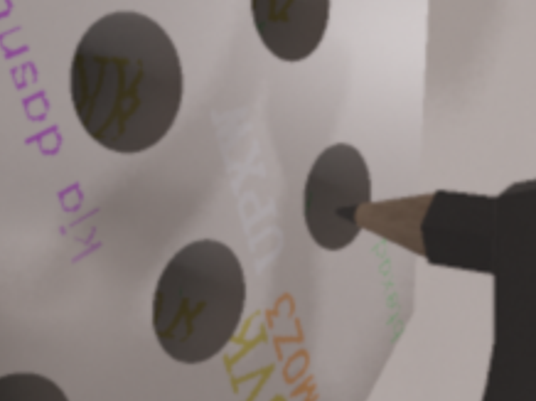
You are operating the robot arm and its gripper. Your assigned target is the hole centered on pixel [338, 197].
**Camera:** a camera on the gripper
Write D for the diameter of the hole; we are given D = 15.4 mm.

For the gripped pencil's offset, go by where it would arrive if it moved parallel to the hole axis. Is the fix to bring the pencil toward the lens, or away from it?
Away from the lens, 11.4 mm.
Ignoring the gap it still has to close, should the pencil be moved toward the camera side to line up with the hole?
No
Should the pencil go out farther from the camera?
Yes
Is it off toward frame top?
No
